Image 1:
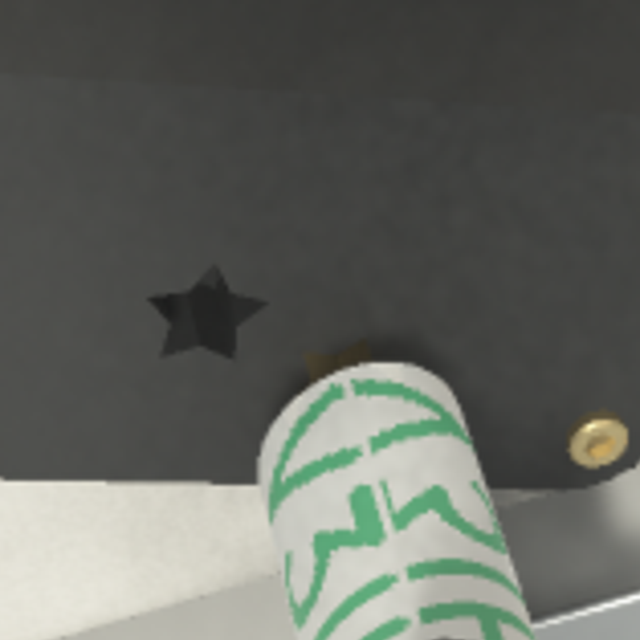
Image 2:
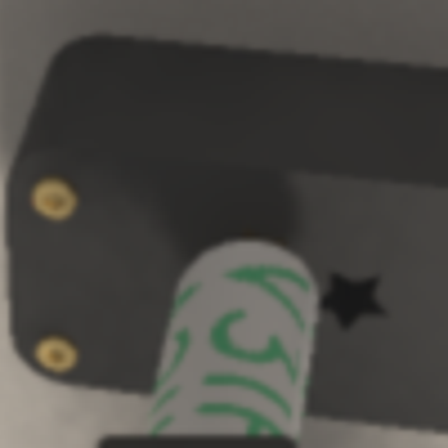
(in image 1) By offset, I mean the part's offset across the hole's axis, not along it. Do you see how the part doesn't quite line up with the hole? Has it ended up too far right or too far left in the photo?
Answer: It's ended up too far right.
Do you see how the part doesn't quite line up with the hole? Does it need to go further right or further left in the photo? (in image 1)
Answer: It needs to go further left.
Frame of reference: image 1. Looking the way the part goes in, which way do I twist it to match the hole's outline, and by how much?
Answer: Counterclockwise, 18.0°
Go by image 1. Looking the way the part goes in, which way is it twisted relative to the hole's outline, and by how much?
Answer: Clockwise, 18.0°
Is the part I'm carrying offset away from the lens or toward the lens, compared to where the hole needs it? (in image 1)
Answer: It's offset away from the lens.
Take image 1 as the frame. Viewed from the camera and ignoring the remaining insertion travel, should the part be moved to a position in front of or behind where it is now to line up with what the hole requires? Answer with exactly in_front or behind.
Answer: in_front
